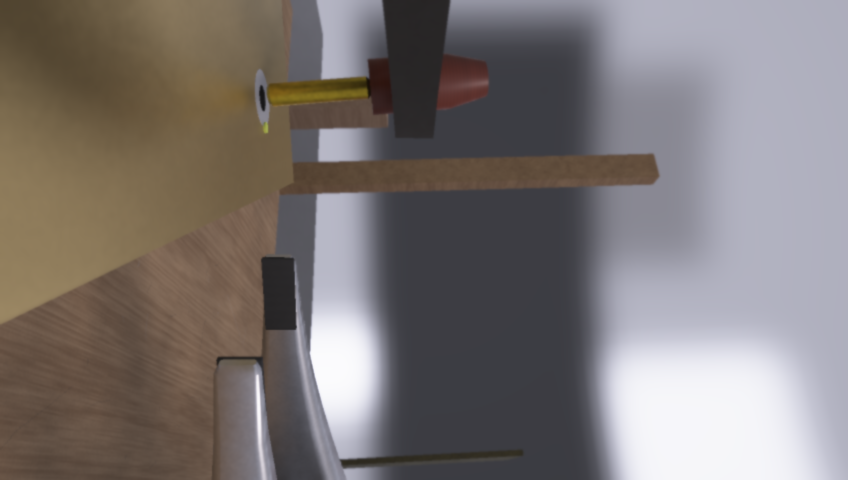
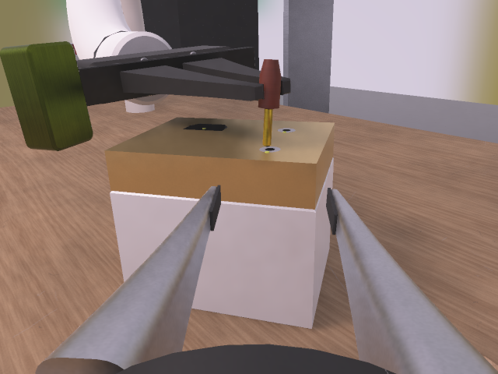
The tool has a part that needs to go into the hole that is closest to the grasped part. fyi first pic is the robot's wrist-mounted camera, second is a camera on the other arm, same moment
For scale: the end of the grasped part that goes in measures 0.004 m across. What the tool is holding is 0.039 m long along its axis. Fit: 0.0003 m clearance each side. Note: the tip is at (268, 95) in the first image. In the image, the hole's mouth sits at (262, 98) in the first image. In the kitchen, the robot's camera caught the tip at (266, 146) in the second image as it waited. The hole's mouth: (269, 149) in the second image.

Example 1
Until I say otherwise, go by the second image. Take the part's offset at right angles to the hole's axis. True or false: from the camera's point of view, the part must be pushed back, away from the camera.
False
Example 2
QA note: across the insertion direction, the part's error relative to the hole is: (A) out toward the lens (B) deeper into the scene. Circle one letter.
B
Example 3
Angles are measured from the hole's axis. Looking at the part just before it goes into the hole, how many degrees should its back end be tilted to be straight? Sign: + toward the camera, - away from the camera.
+3°
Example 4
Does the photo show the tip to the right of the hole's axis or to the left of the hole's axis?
left
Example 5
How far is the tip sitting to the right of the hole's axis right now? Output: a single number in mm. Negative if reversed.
-1.5
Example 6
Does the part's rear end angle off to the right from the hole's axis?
yes
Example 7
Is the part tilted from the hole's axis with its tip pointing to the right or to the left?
left
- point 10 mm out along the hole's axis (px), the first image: (318, 97)
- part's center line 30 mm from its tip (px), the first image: (436, 82)
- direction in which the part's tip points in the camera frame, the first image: [-0.99, 0.10, -0.09]
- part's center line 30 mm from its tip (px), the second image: (270, 80)
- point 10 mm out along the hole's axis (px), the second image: (269, 128)
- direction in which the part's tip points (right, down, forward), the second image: [-0.04, 0.95, 0.32]
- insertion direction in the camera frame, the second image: [0.03, 0.93, 0.36]
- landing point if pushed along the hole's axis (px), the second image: (266, 149)
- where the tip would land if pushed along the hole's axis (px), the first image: (259, 95)
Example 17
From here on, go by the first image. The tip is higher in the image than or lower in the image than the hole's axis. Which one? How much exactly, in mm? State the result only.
higher, 0.5 mm
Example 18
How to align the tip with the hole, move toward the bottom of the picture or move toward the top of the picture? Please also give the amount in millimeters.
down, 0.5 mm
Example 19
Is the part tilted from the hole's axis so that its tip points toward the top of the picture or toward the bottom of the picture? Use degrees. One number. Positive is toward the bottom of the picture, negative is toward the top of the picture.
3
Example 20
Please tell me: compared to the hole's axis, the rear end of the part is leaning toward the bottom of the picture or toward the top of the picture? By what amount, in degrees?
up, 3°
